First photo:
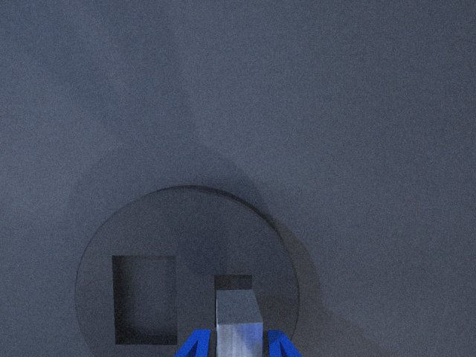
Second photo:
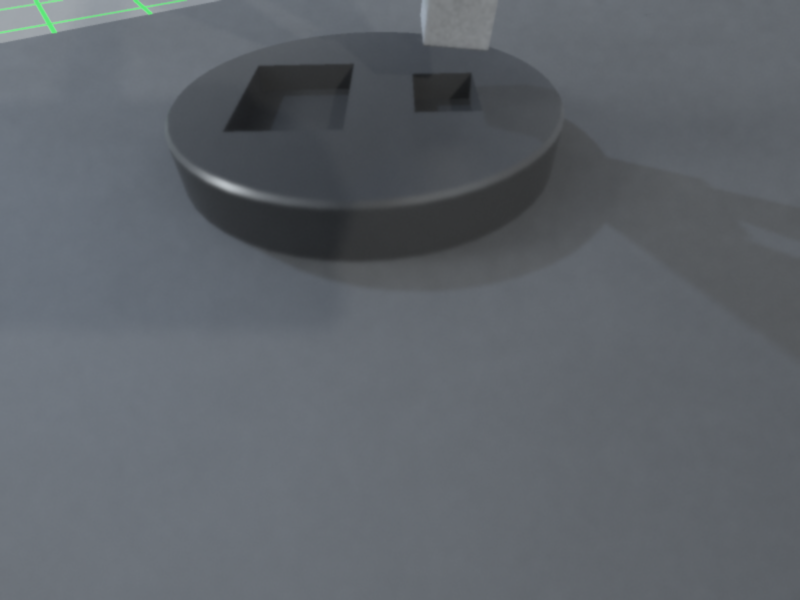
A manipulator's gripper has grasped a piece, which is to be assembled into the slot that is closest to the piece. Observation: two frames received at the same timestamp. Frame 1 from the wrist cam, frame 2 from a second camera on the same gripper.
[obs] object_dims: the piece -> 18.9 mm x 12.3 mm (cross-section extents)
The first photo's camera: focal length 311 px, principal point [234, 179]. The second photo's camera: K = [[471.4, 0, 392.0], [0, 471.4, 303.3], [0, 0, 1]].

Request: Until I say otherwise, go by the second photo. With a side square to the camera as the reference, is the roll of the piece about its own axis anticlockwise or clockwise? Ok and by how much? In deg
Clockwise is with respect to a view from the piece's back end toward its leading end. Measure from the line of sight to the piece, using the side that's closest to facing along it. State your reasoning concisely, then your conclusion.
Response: Across its leading end, its midline runs from [421, 30] to [481, 35]
Square to the camera, that would run from [421, 28] to [482, 36]
So it's rolled about 7° anticlockwise
So: 7° anticlockwise
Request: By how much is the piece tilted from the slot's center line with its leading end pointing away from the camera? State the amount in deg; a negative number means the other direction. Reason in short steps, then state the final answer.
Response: If it were straight, the piece would be seen about 74° from end-on
It's seen about 74° from end-on
Its back end leans 74 - 74 = 0°
So: 0
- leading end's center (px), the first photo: [234, 316]
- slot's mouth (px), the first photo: [233, 301]
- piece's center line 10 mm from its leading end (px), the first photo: [237, 334]
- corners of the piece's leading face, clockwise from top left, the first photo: [216, 290], [253, 289], [252, 342], [216, 344]
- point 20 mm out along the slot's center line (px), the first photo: [231, 332]
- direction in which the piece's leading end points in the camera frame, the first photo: [-0.08, -0.09, 0.99]
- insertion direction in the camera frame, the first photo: [0.02, -0.10, 1.00]
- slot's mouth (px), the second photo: [445, 91]
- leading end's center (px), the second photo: [451, 32]
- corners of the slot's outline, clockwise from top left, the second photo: [412, 73], [471, 72], [482, 111], [414, 112]
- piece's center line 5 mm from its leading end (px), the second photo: [456, 4]
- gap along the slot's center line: 11.5 mm
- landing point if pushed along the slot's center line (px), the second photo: [448, 90]
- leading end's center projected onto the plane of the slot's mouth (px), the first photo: [235, 300]
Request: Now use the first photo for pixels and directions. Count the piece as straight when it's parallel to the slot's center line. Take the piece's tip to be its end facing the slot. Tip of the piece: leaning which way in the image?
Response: Left
